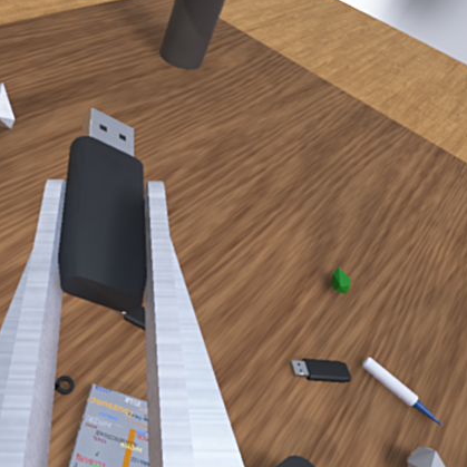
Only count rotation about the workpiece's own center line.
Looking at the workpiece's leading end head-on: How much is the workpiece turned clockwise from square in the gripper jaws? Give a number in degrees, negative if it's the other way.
-31
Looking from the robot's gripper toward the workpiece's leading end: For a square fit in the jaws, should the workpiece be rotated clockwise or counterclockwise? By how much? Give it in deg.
31° counterclockwise
